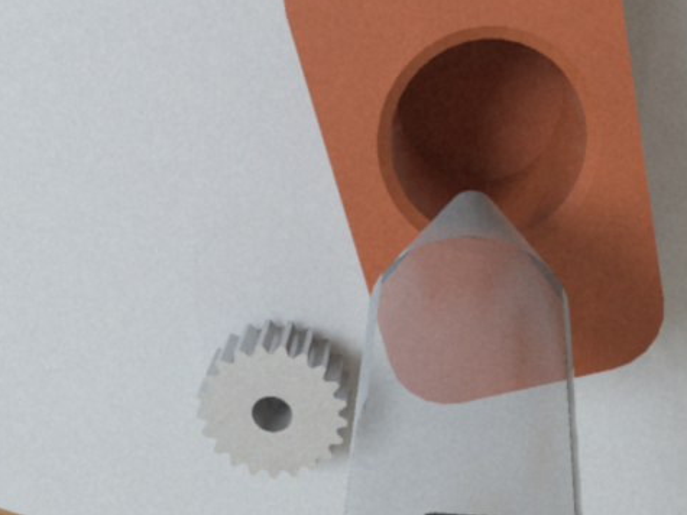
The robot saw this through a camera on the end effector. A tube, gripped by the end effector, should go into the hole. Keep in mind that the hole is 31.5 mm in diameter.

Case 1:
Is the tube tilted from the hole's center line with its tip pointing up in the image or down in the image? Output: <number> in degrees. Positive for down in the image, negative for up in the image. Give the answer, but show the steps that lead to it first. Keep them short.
Tip at (471, 210)
50 mm back along its center line: (464, 456)
If it were straight, that would be at (487, 342)
The difference has a component of 124.6 px down in the image
At about 7.65 px/mm, that's 124.6 / 7.65 = 16.3 mm
Its back end leans asin(16.3 / 50) = 19° that way, so its tip points up in the image
Answer: -19

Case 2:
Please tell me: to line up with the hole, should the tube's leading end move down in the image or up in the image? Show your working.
Tip at (471, 210), hole at (489, 146)
Gap along the axis ≈ 9.4 mm
Pushed straight in, it lands at (469, 193)
Its miss has a component of 46.0 px down in the image
Scale that way ≈ 6.29 px/mm
Offset = 46.0 / 6.29 = 7.3 mm
Answer: up

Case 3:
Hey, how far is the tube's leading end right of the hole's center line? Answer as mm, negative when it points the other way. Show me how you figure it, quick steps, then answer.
Tip at (471, 210), hole at (489, 146)
Gap along the axis ≈ 9.4 mm
Pushed straight in, it lands at (469, 193)
Its miss has a component of 18.5 px left
Scale that way ≈ 6.25 px/mm
Offset = 18.5 / 6.25 = 3.0 mm
Answer: -3.0
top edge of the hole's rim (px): (491, 40)
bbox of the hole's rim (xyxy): [390, 40, 588, 242]
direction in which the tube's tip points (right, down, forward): [0.04, -0.76, 0.65]
